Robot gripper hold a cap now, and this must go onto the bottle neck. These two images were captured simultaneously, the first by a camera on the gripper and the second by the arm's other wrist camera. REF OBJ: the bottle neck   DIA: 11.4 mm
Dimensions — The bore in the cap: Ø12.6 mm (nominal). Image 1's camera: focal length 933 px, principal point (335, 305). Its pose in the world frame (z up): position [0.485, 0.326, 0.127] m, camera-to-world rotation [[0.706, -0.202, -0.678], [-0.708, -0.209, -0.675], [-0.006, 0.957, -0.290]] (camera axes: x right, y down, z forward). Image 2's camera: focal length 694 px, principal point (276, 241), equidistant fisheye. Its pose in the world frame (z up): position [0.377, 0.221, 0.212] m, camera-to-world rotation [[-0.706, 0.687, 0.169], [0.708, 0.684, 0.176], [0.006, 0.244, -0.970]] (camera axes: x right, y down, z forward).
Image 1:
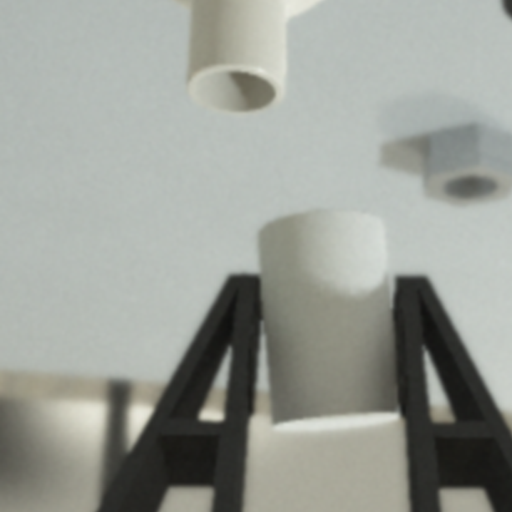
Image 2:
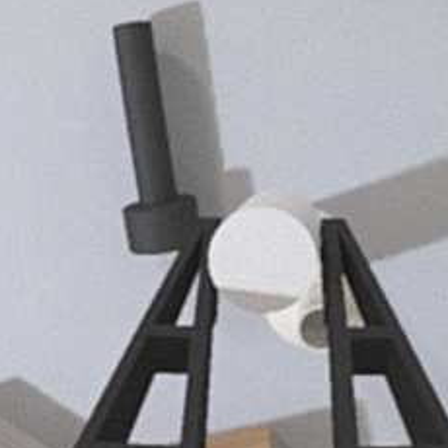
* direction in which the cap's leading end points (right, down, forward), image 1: [-0.09, -0.97, 0.23]
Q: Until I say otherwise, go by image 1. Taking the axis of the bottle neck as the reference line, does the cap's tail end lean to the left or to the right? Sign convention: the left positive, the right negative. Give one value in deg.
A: -5.8
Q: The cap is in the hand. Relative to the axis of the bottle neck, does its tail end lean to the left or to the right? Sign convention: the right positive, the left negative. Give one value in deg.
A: +5.8
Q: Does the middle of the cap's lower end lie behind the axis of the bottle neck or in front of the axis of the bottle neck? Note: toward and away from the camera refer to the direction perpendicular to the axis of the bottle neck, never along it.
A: behind
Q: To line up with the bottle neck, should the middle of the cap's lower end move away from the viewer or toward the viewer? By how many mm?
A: 23 mm toward
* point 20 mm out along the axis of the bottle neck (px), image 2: (327, 367)
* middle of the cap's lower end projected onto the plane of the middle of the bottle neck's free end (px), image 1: (320, 177)
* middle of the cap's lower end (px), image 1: (319, 229)
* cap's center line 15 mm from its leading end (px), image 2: (269, 247)
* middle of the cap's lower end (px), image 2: (277, 232)
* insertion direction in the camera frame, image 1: [0.01, -0.96, 0.29]
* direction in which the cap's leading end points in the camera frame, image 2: [0.09, -0.18, 0.98]
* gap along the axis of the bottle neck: 8 mm
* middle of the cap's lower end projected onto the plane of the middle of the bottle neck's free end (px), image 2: (277, 224)
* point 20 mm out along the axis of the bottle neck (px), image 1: (228, 255)
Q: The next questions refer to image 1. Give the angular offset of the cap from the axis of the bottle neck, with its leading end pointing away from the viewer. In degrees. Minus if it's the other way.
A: -3.3
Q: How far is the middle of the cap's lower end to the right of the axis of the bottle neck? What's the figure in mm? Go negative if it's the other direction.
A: +11
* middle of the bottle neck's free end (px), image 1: (235, 92)
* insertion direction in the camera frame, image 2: [-0.01, -0.24, 0.97]
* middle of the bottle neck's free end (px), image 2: (320, 328)
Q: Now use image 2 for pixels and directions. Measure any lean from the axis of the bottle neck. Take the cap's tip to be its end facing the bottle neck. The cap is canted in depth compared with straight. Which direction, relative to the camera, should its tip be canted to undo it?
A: Toward the camera
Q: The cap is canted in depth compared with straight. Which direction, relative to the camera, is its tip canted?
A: Away from the camera
